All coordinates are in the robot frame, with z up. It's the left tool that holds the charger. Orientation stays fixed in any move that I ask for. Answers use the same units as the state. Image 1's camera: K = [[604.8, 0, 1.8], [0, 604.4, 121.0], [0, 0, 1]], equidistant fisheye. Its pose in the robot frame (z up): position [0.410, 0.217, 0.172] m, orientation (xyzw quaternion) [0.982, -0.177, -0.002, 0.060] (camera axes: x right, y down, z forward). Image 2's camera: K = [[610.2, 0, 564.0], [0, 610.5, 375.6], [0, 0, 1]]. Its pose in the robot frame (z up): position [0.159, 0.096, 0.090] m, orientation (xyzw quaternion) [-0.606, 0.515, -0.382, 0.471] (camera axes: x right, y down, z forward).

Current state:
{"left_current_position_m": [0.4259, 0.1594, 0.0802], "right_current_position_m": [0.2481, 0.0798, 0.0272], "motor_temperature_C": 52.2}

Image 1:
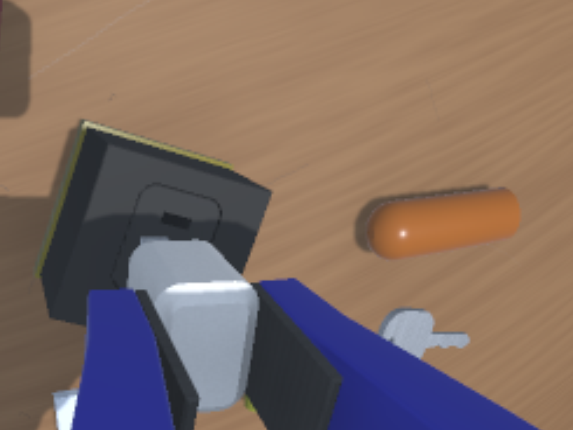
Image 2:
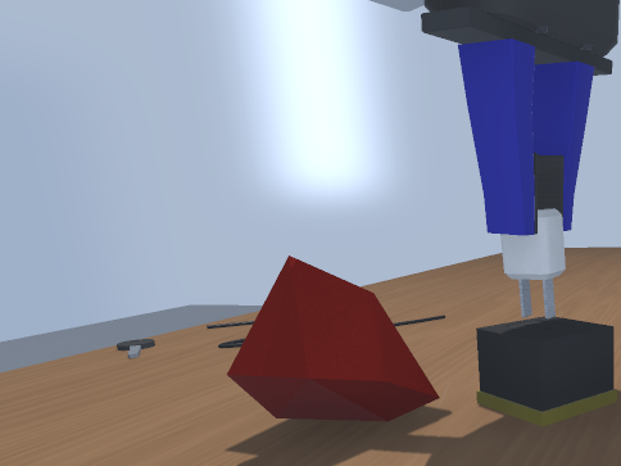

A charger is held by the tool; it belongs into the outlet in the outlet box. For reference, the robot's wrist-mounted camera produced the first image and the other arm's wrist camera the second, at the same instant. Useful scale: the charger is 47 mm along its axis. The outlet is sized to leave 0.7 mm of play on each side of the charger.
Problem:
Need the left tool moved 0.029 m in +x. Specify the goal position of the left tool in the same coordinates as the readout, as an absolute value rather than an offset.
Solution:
[0.4549, 0.1594, 0.0802]
